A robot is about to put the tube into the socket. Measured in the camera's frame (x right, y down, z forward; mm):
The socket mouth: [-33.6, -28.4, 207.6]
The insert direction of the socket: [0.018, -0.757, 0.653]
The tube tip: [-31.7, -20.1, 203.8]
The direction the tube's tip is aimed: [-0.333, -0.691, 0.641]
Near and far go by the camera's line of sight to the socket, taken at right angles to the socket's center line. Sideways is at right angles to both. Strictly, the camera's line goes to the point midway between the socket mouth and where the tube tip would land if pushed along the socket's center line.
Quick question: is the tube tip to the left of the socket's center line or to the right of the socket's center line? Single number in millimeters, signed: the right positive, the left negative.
+2.7
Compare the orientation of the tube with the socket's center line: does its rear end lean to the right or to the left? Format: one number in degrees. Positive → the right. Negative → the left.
+19
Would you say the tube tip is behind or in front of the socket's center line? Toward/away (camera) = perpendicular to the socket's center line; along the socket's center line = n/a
behind
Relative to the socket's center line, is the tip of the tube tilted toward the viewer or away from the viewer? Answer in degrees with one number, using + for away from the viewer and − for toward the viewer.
+7
